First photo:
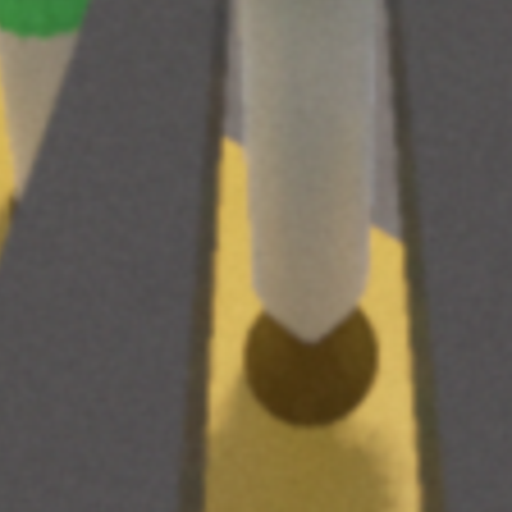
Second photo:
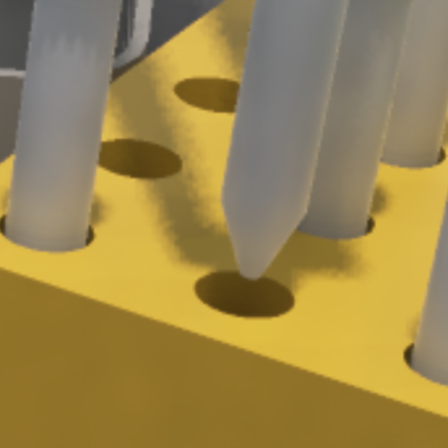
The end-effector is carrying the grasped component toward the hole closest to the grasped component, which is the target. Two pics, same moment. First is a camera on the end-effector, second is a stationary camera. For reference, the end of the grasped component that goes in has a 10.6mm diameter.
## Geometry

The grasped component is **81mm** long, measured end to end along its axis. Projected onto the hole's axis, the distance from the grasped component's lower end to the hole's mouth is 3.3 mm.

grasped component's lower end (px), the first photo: (310, 326)
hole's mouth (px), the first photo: (311, 355)
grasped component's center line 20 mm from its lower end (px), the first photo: (309, 198)
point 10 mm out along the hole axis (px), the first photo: (311, 294)
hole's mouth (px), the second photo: (244, 294)
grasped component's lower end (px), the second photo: (250, 273)
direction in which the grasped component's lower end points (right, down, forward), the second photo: [-0.07, 0.85, 0.53]
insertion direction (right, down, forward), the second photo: [-0.07, 0.85, 0.53]
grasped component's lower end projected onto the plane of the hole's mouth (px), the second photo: (246, 297)
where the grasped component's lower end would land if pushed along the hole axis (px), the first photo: (310, 346)

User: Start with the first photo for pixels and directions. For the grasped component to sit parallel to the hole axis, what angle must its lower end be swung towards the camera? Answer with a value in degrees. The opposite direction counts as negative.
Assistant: 0

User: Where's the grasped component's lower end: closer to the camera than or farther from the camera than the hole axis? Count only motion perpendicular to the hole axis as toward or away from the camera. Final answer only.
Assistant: farther

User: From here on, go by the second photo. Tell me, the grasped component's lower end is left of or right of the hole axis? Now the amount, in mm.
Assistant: 0 mm

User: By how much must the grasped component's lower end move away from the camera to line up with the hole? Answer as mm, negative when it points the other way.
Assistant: 1
